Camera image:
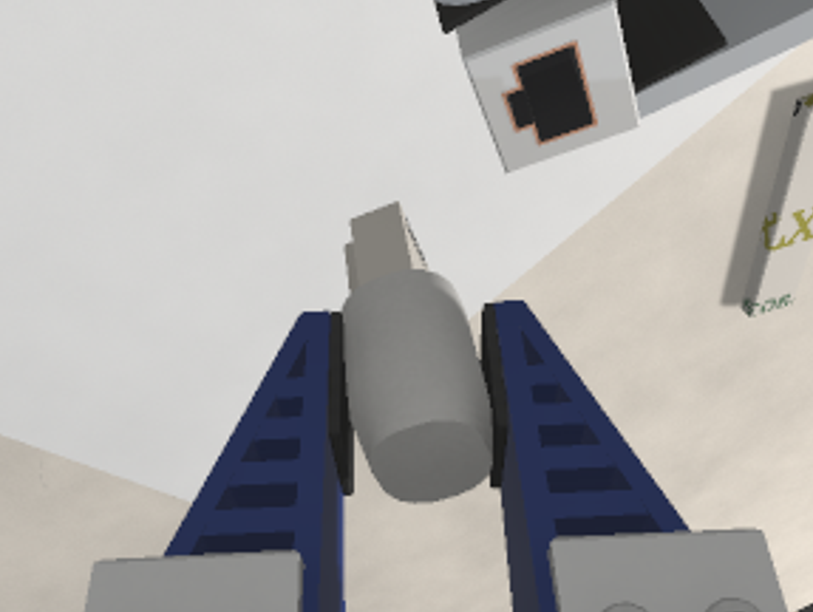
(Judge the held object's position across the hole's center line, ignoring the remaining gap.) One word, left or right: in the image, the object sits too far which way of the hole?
left
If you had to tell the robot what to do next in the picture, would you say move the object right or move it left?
I'd say move it right.
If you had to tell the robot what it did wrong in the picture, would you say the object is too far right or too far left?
I'd say it's too far left.
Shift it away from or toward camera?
Toward
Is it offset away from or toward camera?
Away
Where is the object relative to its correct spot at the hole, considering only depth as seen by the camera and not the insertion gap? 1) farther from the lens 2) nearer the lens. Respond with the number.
1
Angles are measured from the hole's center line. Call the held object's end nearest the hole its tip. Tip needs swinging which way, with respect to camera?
Toward the camera.
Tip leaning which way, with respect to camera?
Away from the camera.
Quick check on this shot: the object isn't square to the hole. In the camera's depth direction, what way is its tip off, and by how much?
Away from the camera, 6°
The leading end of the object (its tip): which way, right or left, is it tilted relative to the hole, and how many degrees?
Left, 5°
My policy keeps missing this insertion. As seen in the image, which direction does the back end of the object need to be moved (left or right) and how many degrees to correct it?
Left, 5 degrees
